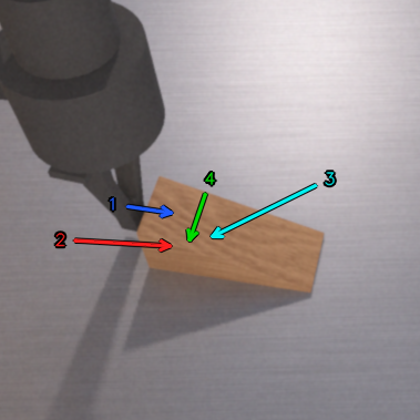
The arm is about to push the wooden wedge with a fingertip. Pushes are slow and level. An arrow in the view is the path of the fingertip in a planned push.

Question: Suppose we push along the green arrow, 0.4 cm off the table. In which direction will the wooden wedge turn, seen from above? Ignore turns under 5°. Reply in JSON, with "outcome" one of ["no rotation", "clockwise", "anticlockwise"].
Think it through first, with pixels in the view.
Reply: The push goes from (205, 194) to (189, 239).
In the view, it goes mostly down.
The center of mass is at (212, 236). Projected to the push's height, it's at (214, 244).
The push's line passes left of the center of mass.
Pushing down, left of the center of mass, turns it counterclockwise.
Answer: {"outcome": "anticlockwise"}
